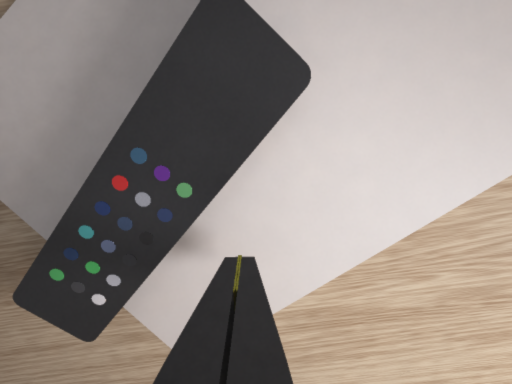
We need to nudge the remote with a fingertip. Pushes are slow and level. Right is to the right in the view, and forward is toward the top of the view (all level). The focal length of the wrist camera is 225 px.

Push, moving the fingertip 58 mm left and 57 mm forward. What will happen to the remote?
It slides, and turns counterclockwise by about 30° (seen from above).
